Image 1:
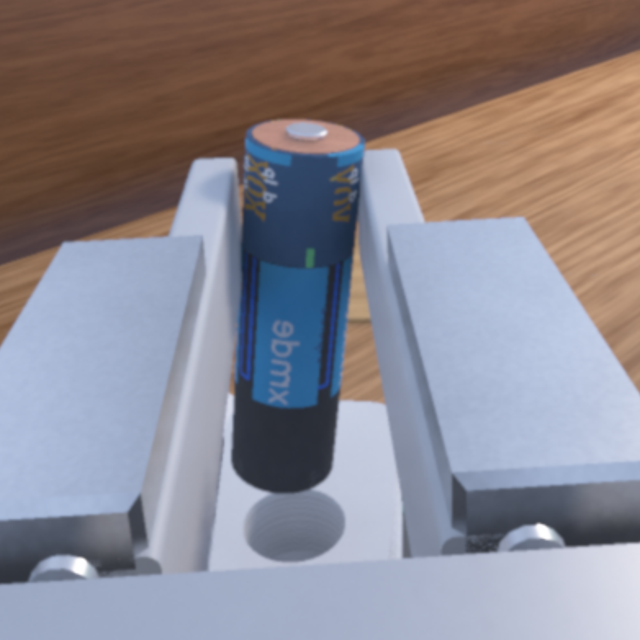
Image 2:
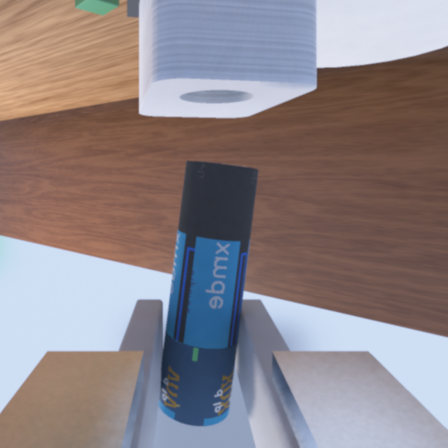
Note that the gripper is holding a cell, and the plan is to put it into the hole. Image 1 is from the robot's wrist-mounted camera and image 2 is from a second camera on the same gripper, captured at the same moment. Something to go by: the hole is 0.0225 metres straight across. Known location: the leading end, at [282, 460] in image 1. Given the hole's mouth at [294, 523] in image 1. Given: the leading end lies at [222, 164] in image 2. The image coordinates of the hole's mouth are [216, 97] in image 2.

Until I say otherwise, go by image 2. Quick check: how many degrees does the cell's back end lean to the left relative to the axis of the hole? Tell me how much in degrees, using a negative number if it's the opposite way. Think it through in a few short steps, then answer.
Leading end at [222, 164]
50 mm back along its center line: [201, 335]
If it were straight, that would be at [222, 336]
The difference has a component of 21.0 px to the left
At about 3.46 px/mm, that's 21.0 / 3.46 = 6.1 mm
Its back end leans asin(6.1 / 50) = 7° that way, so its leading end points to the right
So: 7

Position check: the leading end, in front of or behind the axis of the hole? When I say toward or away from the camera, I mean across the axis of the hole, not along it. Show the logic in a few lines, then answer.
Image 2: leading end at [222, 164], hole at [216, 97]
Image 1: leading end at [282, 460], hole at [294, 523]
Let g be the gap along the axis, d the offset away from image 2's camera, and s the offset to the right in image 2
s ≈ 1.7 mm
In image 2 it looks 19.2 mm out along the axis: 0.98 g + 0.18 d = 19.2
In image 1 it looks 12.2 mm out along the axis: 0.74 g + 0.67 d - 0.02 s = 12.2
Solving: g = 20.4 mm, d = -4.2 mm
So: in front
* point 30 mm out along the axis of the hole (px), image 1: [285, 407]
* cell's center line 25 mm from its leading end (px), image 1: [289, 355]
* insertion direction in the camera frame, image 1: [0.04, 0.93, 0.35]
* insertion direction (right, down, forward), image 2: [0.00, -1.00, 0.00]
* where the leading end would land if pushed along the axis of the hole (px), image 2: [222, 94]
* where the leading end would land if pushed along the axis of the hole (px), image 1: [288, 537]
